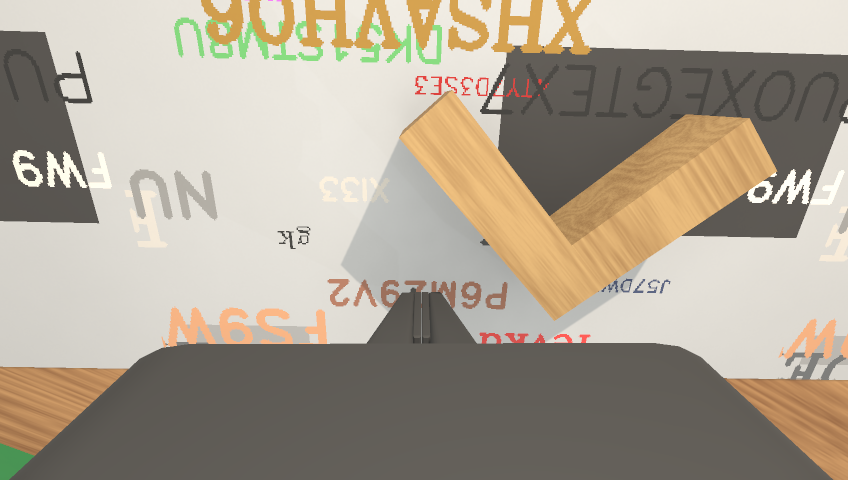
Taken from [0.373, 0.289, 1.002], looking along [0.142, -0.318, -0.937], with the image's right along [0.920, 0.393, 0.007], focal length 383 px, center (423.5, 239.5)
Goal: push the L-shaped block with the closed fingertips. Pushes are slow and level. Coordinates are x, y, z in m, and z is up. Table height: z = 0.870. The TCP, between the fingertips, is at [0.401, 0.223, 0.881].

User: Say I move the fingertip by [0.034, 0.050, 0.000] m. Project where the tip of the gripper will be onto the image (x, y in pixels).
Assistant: [574, 223]

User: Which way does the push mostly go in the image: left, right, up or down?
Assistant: right

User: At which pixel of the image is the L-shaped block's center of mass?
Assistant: [562, 202]

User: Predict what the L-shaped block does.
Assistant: It slides, and turns counterclockwise by about 30° (seen from above).
